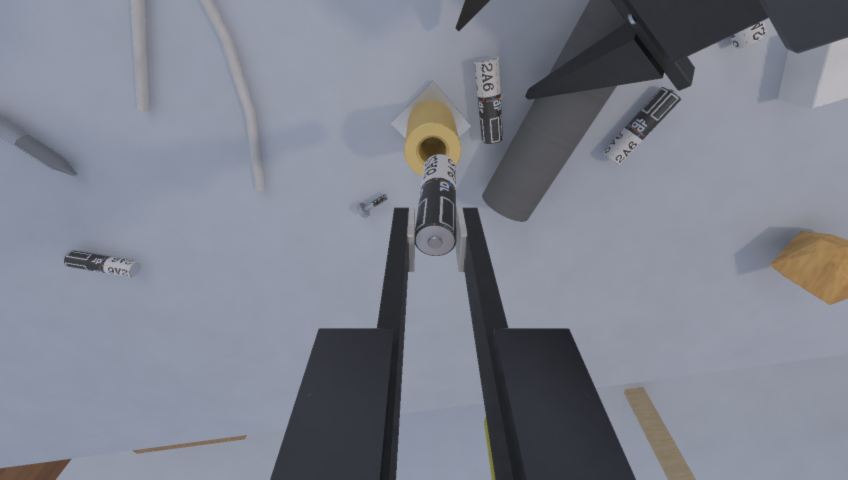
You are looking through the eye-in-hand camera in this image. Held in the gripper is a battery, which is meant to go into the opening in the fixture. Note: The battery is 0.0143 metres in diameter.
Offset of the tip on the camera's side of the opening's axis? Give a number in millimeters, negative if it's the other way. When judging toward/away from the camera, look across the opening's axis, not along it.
6.3
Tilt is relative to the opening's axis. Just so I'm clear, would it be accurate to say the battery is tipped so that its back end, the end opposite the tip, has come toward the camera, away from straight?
No
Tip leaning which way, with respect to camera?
Toward the camera.
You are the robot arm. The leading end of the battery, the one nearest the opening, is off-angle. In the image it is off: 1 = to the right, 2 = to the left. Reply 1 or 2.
1
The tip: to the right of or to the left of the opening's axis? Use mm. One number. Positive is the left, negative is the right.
-2.8
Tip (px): x=439, y=168
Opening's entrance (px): x=432, y=151
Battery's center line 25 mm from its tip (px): x=437, y=199
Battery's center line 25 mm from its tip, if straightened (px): x=442, y=194
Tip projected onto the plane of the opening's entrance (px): x=437, y=140
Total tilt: 6°
